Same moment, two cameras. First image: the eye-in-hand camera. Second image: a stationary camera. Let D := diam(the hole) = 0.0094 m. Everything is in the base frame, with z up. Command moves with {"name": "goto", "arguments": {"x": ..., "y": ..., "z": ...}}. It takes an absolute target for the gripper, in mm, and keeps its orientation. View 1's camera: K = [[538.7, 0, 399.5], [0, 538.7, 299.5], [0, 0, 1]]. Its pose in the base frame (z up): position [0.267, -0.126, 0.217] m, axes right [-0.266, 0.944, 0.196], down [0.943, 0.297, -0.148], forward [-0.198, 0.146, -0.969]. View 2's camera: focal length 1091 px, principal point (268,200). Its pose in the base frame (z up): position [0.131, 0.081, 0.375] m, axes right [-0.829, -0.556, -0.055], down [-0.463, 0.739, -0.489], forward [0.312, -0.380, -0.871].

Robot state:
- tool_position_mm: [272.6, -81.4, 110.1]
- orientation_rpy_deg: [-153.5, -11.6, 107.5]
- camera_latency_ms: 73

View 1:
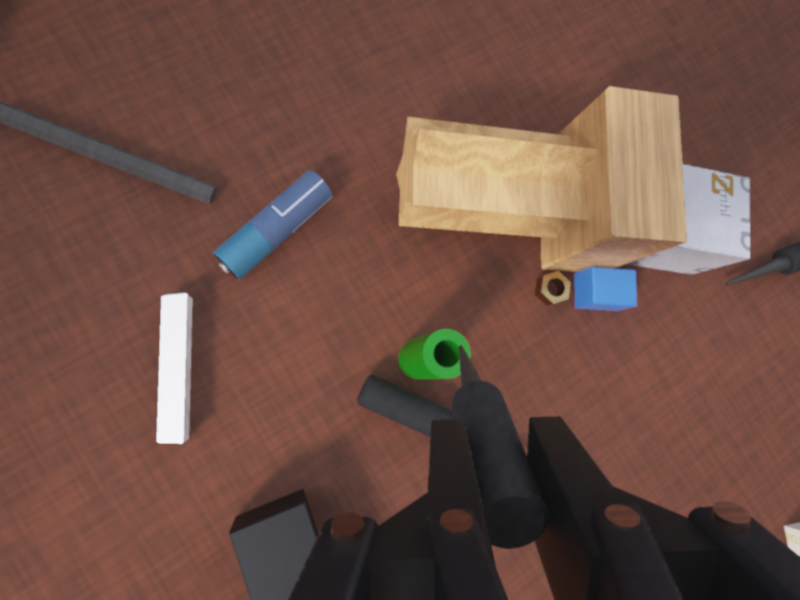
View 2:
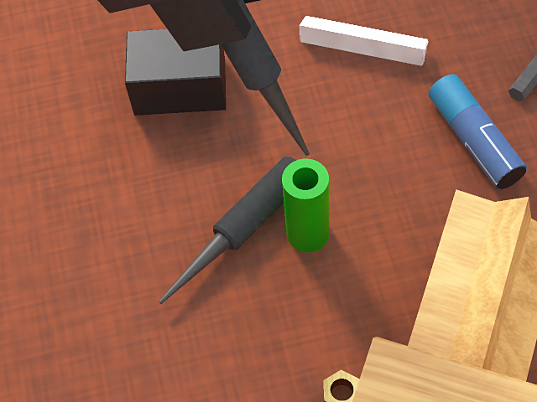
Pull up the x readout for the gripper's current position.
272.6
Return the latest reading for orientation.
[-153.5, -11.6, 107.5]
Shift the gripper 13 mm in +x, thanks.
{"name": "goto", "arguments": {"x": 285.6, "y": -81.4, "z": 110.1}}
